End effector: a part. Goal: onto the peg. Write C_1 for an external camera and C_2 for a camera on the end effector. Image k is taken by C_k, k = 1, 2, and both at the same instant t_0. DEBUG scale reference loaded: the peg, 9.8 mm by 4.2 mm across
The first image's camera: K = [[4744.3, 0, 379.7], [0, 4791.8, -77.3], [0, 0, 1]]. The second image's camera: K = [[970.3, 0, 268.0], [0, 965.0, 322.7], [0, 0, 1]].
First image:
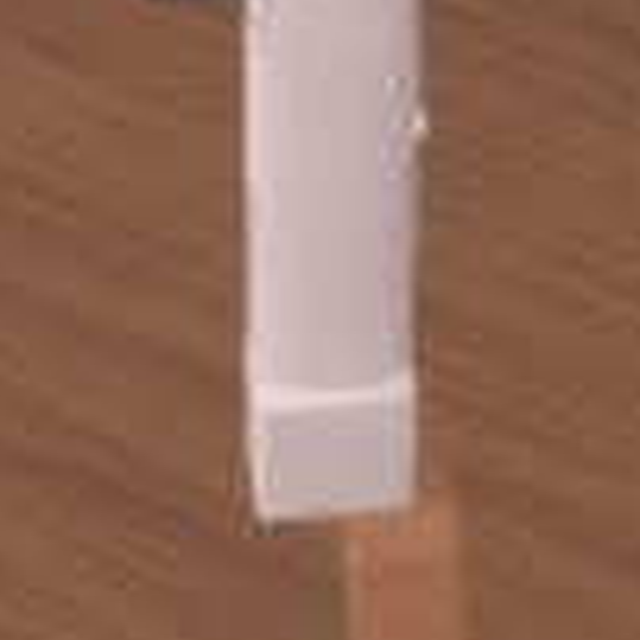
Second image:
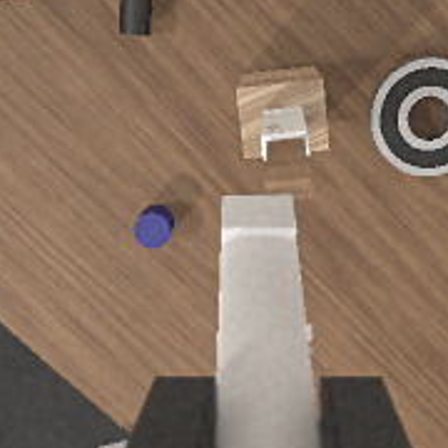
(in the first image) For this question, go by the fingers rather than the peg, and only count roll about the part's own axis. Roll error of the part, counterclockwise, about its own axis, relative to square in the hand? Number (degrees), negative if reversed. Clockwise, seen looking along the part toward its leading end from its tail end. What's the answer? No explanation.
0
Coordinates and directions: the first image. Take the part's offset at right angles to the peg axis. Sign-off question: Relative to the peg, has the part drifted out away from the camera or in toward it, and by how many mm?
In toward the camera, 4.6 mm
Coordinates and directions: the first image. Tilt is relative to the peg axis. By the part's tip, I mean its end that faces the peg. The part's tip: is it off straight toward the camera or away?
Away, by 13°.
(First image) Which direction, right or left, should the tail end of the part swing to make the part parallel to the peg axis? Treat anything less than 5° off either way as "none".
none
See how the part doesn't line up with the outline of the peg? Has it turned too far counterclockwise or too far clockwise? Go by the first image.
clockwise
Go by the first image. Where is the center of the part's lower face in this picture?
(330, 479)
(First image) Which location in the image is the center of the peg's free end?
(396, 471)
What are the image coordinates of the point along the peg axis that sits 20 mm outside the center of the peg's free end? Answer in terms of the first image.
(384, 292)
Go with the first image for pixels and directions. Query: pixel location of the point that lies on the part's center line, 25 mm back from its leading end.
(331, 294)
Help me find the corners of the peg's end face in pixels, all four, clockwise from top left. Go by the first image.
(352, 472), (434, 456), (439, 470), (357, 485)
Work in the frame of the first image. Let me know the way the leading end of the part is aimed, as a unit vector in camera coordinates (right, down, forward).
[-0.01, 0.72, 0.70]
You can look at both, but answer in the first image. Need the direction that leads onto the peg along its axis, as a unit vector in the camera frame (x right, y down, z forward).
[0.05, 0.85, 0.52]
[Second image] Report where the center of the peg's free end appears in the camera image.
(289, 190)
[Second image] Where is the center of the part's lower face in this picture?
(257, 213)
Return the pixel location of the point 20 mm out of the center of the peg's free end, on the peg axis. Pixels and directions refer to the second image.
(290, 210)
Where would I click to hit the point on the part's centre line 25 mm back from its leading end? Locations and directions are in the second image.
(260, 272)
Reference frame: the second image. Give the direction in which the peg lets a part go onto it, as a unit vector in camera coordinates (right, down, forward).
[0.00, -0.31, 0.95]
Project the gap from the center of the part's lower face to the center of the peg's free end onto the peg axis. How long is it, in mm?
3.1 mm
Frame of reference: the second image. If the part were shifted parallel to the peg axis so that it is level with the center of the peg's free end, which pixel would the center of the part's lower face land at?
(257, 210)
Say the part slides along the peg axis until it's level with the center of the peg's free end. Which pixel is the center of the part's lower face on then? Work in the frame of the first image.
(332, 507)
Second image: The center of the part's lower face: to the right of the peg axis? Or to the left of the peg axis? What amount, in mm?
Left, 6.4 mm
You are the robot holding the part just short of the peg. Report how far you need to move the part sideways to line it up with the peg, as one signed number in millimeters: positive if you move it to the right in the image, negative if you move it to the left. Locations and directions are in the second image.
+6.4 mm
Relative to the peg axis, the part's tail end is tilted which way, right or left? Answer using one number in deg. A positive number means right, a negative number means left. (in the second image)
2
